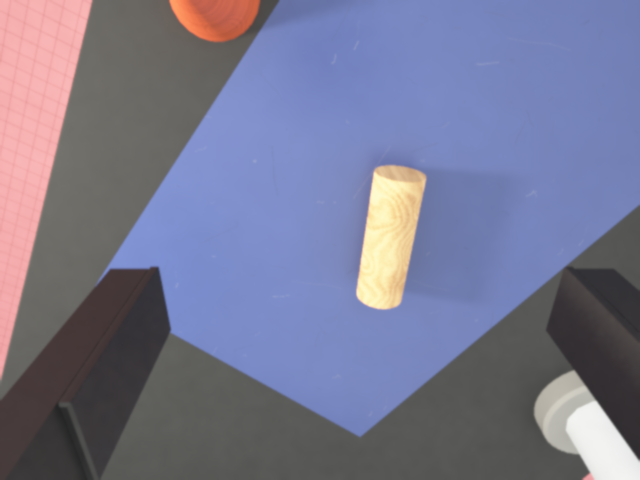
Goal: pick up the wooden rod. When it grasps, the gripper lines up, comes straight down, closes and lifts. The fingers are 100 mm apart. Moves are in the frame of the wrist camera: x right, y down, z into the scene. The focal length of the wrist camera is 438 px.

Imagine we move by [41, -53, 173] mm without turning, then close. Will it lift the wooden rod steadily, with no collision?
Yes.

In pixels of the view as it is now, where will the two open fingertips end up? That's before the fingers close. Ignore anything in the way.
[322, 182] and [475, 182]

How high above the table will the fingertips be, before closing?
14 mm
